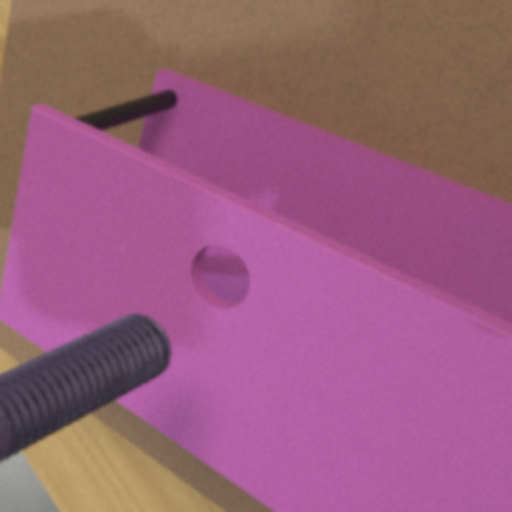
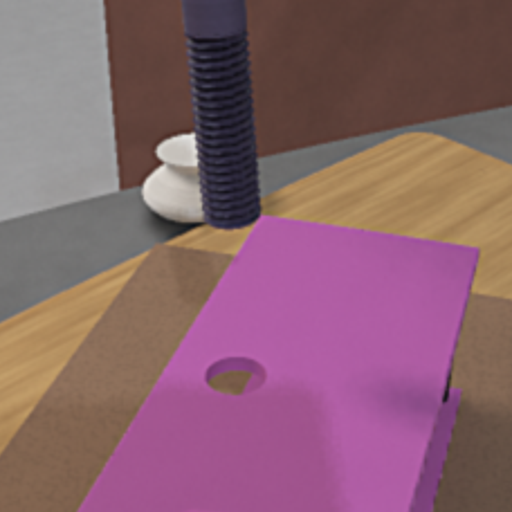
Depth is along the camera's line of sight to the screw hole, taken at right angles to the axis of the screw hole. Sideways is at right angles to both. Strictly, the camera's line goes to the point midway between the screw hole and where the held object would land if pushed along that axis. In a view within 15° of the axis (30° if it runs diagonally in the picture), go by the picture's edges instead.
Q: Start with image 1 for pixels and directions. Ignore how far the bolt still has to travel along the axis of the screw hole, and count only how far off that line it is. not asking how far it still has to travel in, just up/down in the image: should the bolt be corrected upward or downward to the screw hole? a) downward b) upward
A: b
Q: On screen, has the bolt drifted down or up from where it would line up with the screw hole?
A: Down
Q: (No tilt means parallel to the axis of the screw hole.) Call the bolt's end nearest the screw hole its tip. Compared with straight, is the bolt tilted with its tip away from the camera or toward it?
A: It's tilted with its tip away from the camera.
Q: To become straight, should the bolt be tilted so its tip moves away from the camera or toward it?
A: It should be tilted so its tip moves toward the camera.
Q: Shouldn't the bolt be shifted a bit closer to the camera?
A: No
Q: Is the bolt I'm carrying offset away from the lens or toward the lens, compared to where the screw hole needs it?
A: It's offset toward the lens.
